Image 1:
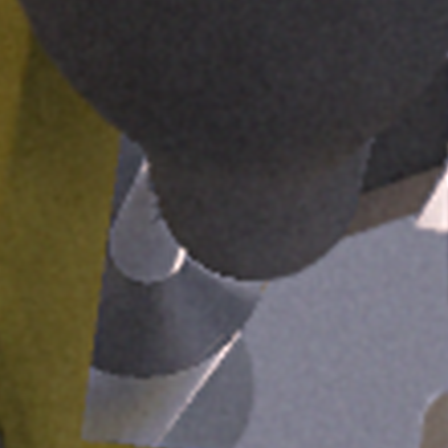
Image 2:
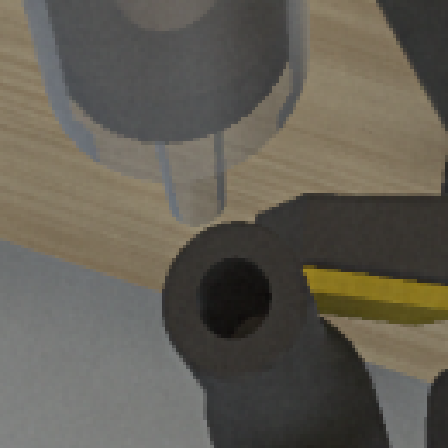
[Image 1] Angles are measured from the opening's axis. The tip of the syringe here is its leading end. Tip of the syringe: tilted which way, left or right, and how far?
8° to the right
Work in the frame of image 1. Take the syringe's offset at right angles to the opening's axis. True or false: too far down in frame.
False
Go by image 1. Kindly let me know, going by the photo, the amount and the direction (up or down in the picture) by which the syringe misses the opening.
Up, 2.3 mm
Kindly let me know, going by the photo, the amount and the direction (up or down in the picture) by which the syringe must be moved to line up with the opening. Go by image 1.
Down, 2.3 mm
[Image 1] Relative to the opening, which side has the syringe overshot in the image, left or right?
Left
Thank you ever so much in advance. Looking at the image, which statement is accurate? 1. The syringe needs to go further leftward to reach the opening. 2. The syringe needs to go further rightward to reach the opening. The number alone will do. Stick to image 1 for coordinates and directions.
2
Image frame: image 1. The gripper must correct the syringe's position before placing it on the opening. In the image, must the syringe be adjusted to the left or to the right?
To the right
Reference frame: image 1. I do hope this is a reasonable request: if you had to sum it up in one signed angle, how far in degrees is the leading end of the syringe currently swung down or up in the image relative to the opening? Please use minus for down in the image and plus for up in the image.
+3°
